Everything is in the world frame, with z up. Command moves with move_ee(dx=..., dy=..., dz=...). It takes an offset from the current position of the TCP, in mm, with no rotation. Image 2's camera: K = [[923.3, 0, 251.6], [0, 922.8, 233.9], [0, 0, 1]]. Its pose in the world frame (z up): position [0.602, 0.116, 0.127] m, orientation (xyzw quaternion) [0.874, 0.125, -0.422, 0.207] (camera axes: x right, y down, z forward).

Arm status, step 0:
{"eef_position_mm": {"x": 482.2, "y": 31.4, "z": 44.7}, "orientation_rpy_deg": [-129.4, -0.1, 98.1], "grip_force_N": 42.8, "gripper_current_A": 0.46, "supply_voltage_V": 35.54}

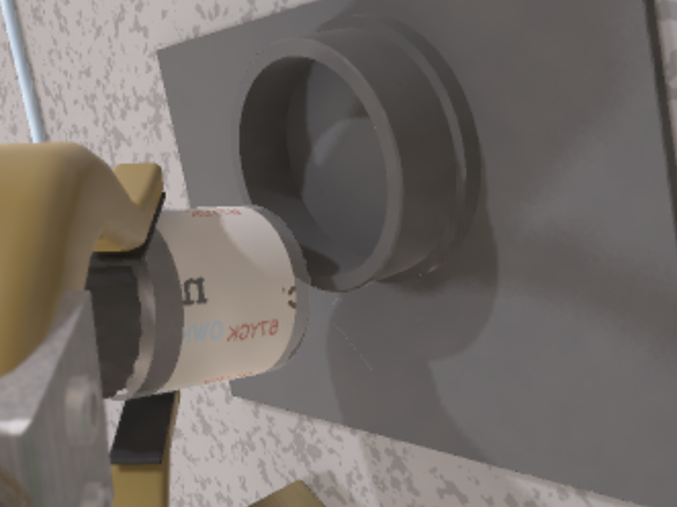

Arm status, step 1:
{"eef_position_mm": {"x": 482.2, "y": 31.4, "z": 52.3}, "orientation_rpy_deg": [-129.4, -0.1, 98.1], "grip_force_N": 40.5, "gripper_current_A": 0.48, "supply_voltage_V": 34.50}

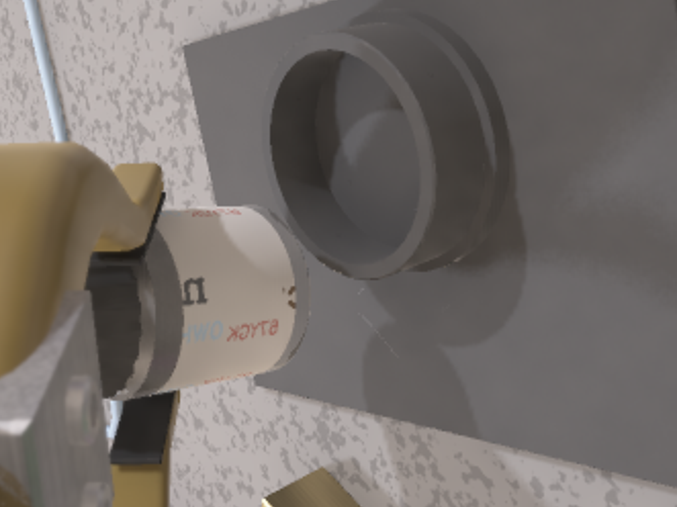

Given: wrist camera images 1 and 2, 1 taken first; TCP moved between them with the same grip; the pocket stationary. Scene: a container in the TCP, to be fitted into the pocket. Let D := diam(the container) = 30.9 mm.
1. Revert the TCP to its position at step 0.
move_ee(dx=0.0, dy=0.0, dz=-7.6)

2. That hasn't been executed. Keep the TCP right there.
move_ee(dx=0.0, dy=0.0, dz=0.0)
